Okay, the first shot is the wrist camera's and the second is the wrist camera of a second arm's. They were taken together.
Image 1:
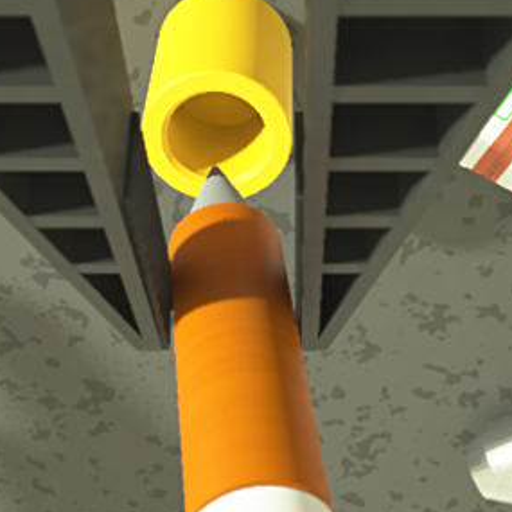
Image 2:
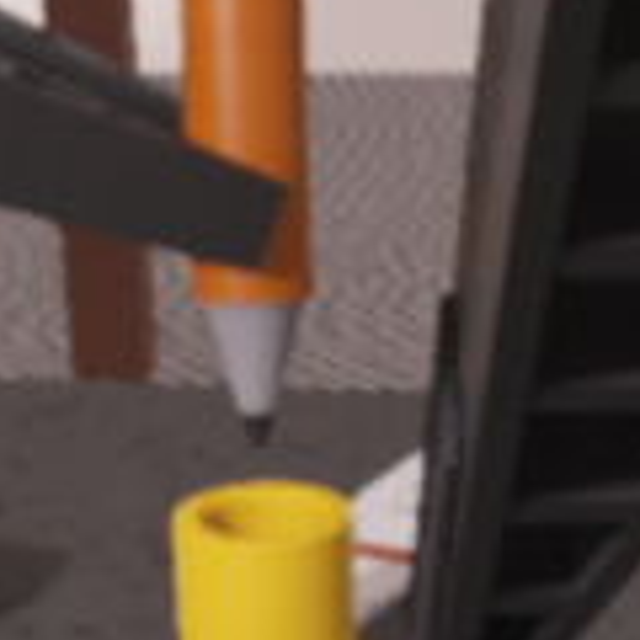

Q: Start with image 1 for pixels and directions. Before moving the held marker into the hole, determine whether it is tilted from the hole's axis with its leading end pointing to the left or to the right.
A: Left

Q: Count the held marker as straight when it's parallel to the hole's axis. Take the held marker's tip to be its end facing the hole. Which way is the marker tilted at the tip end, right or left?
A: Left
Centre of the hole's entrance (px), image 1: (216, 139)
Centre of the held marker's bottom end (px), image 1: (215, 170)
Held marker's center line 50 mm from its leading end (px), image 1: (239, 356)
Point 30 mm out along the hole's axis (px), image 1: (207, 233)
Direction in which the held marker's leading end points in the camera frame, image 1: [-0.12, -0.65, 0.75]
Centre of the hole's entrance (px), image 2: (262, 512)
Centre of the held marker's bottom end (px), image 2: (259, 447)
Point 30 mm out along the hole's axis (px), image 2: (254, 328)
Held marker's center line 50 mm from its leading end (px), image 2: (246, 116)
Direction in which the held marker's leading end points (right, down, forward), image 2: [0.03, 0.95, 0.32]
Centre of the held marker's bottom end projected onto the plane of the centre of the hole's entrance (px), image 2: (262, 512)
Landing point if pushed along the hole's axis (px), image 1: (218, 139)
